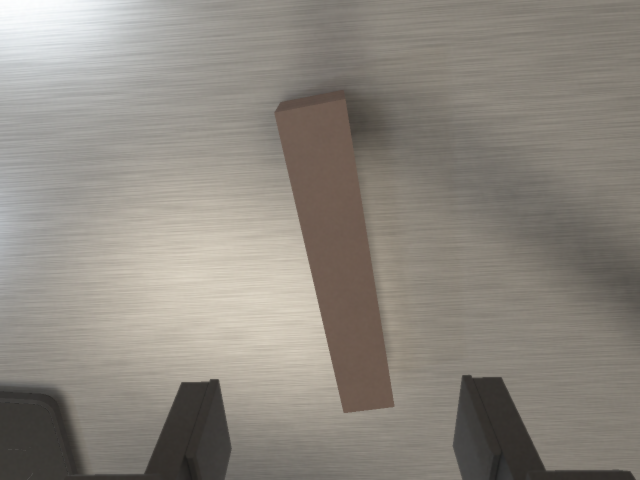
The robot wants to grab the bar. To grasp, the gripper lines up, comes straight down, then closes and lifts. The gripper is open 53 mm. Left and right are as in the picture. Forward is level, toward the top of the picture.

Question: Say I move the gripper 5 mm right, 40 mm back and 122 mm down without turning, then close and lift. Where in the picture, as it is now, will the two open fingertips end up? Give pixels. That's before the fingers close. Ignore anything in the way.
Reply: [292, 282] and [395, 280]

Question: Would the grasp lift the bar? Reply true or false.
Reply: true

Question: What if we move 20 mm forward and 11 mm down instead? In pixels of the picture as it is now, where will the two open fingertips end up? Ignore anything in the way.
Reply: [228, 313] and [455, 308]

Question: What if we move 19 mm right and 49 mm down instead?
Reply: [314, 297] and [476, 293]

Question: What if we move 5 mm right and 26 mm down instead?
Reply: [263, 342] and [452, 339]

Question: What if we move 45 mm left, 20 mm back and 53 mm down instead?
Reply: [136, 336] and [283, 333]
